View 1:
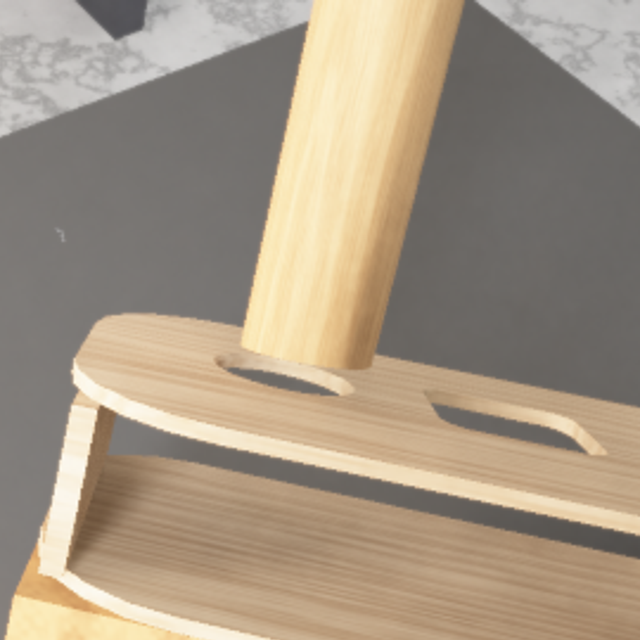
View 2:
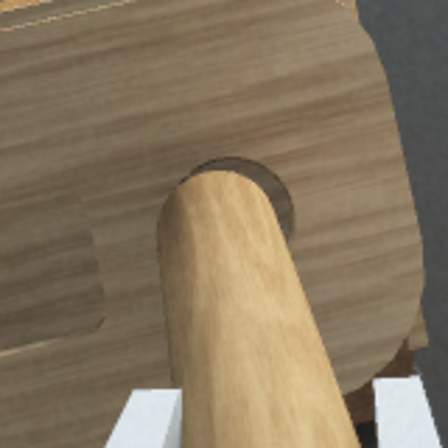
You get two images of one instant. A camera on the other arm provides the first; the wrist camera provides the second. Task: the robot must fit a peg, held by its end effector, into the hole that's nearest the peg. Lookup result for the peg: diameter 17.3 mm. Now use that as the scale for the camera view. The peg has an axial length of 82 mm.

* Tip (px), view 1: [305, 354]
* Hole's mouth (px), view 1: [283, 373]
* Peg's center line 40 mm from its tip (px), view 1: [381, 29]
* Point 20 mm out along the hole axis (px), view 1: [324, 223]
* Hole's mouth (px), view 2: [230, 223]
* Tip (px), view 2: [216, 231]
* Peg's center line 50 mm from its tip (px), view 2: [255, 399]
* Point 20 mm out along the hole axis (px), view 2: [237, 270]
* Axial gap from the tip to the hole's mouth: 0.3 cm
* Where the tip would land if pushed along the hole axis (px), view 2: [215, 224]
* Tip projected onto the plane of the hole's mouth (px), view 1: [299, 377]
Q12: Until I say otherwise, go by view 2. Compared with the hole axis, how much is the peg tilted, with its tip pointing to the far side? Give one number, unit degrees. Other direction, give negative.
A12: -3
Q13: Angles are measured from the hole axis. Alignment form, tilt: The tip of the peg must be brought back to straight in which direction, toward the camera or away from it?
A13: The tip must be brought back 3° away from the camera.
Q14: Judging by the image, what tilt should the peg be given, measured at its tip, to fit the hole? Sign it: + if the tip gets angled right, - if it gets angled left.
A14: 2°
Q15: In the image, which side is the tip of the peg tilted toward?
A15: Left
